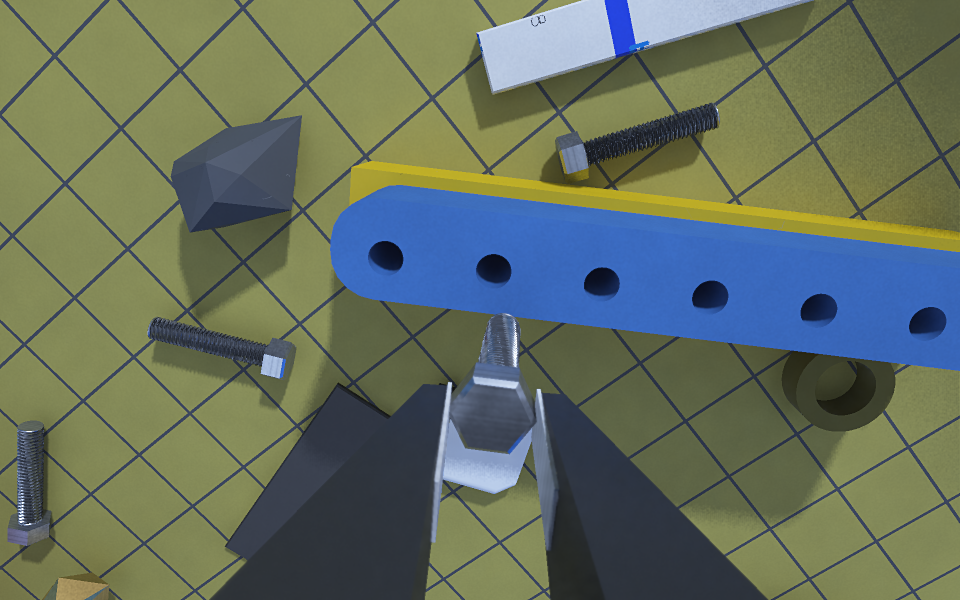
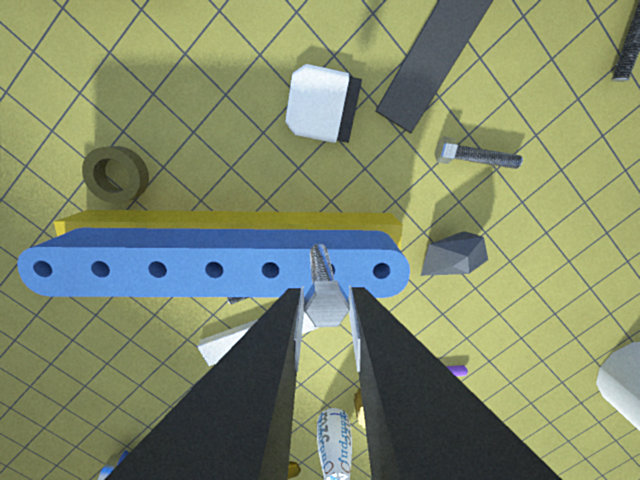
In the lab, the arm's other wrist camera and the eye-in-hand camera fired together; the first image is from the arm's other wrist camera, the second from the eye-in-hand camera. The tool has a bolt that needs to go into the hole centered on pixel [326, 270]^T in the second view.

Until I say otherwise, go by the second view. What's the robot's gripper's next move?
Tilt the bolt's rear end 2° left, pivoting on its tip. Shift the bolt 2.8 mm right and 11.9 mm away from the camera. Then push it straight in.
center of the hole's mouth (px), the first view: (493, 271)
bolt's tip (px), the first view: (503, 328)
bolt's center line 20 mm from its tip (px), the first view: (499, 359)
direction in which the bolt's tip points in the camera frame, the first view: [0.08, -0.25, 0.96]
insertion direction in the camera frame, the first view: [0.04, -0.28, 0.96]
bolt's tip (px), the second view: (318, 251)
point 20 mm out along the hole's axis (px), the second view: (328, 290)
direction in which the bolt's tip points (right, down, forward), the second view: [-0.06, -0.34, 0.94]
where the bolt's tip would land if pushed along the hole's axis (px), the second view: (318, 246)
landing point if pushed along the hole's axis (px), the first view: (503, 320)

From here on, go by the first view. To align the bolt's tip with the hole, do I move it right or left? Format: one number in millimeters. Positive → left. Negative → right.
2.8

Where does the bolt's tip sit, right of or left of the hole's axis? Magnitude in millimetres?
2.8 mm right

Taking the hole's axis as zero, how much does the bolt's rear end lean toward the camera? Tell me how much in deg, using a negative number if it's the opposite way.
1

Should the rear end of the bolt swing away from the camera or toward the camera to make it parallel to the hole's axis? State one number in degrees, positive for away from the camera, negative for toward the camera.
1
